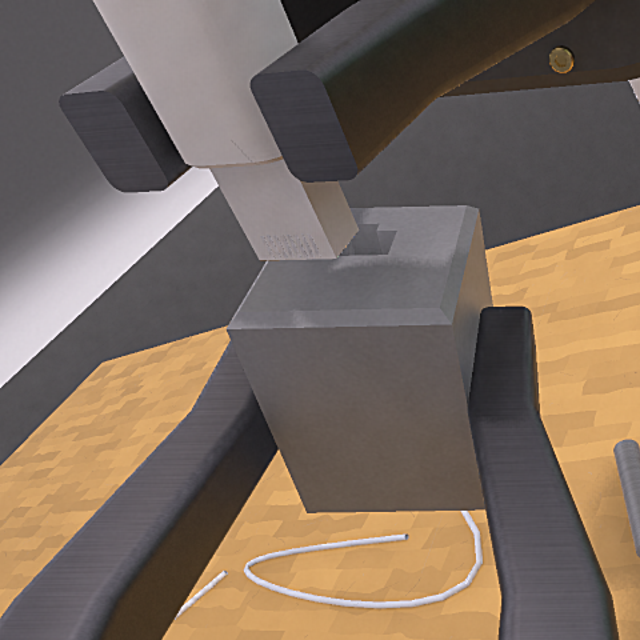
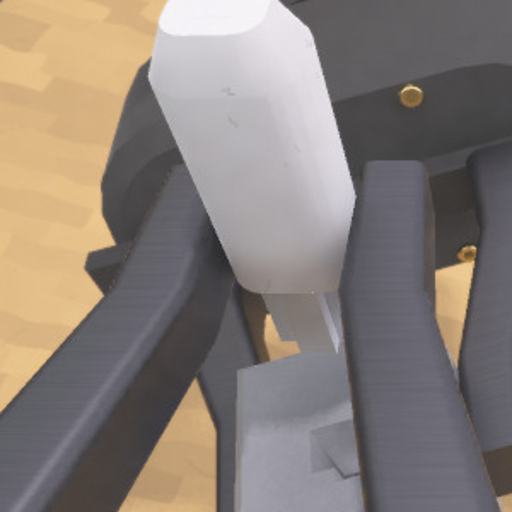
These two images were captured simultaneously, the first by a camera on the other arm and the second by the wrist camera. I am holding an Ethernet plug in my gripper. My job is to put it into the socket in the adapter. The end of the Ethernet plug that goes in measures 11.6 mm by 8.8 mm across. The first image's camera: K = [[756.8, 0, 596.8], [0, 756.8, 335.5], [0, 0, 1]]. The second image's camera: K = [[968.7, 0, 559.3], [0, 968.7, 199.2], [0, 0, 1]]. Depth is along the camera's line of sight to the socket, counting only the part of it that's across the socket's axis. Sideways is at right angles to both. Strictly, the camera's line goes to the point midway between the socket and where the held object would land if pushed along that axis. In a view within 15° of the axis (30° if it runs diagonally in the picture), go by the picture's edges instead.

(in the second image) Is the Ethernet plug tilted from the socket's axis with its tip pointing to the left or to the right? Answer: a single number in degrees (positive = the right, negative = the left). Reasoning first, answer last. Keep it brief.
Tip at (326, 323)
50 mm back along its center line: (229, 48)
If it were straight, that would be at (161, 61)
The difference has a component of 63.3 px to the right
At about 9.7 px/mm, that's 63.3 / 9.7 = 6.5 mm
Its tail end leans asin(6.5 / 50) = 7° that way, so its tip points to the left
Answer: -7

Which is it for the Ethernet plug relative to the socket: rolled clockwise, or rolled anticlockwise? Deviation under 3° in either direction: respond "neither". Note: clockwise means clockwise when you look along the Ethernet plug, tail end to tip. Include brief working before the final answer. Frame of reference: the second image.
Across its tip, its midline runs from (286, 323) to (366, 322)
Matched to the socket, that would run from (285, 330) to (366, 315)
So it's rolled about 12° clockwise
Answer: Clockwise

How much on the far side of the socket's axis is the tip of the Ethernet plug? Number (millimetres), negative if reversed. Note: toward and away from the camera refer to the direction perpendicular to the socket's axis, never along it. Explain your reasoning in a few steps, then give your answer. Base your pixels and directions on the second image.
The second image: tip at (326, 323), socket at (351, 440)
The first image: tip at (310, 246), socket at (354, 243)
Let g be the gap along the axis, d the offset away from the second image's camera, and s the offset to the right in the second image
s ≈ 6.1 mm
In the second image it looks 15.7 mm out along the axis: 0.57 g + 0.82 d - 0.03 s = 15.7
In the first image it looks 0.8 mm out along the axis: 0.86 g - 0.51 d - 0.02 s = 0.8
Solving: g = 8.9 mm, d = 13.2 mm
Answer: 13.2

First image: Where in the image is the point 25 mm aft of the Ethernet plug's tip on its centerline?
(219, 60)

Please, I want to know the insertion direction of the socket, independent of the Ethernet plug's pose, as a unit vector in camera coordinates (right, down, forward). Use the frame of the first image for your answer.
[0.03, 0.77, 0.64]

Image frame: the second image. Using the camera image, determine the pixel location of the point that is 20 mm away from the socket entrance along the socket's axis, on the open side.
(298, 366)

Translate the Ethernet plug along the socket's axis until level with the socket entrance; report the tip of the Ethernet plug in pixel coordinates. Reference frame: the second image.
(346, 355)

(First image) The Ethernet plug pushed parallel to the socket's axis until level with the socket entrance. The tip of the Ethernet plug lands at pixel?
(327, 299)
